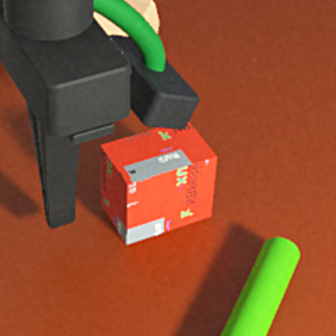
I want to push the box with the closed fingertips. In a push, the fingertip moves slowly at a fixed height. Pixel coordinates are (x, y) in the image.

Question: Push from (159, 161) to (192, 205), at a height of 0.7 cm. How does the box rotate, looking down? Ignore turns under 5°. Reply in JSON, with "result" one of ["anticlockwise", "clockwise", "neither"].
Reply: {"result": "clockwise"}
